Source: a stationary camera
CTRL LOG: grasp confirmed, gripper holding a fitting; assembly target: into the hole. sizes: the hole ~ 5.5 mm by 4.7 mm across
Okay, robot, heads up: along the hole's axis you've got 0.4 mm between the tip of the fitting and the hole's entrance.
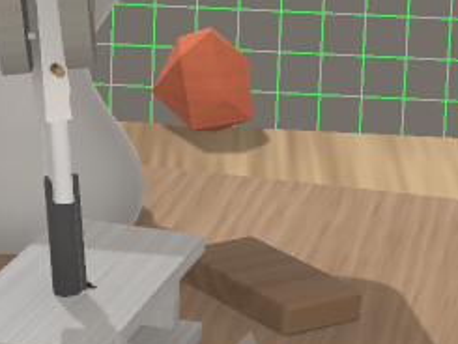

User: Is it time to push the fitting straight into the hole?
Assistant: Not yet. Swing the fitting's upper end 6° right, pivoting on its bottom. Roll it 33° clockwise, as seen from its upper end. Shift the fitting 1.4 mm right and 4.4 mm farther from the camera. Then push it straight in.
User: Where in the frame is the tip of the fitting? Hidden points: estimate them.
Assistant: (67, 292)
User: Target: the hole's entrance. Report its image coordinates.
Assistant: (76, 284)
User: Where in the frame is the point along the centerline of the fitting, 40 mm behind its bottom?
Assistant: (46, 36)
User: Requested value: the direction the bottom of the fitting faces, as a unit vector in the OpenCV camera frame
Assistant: [0.08, 0.99, 0.12]
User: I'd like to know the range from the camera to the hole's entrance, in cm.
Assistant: 32.9 cm
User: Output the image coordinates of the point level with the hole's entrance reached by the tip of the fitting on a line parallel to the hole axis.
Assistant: (67, 294)
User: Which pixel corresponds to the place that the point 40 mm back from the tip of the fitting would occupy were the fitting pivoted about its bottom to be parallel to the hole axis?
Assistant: (75, 38)
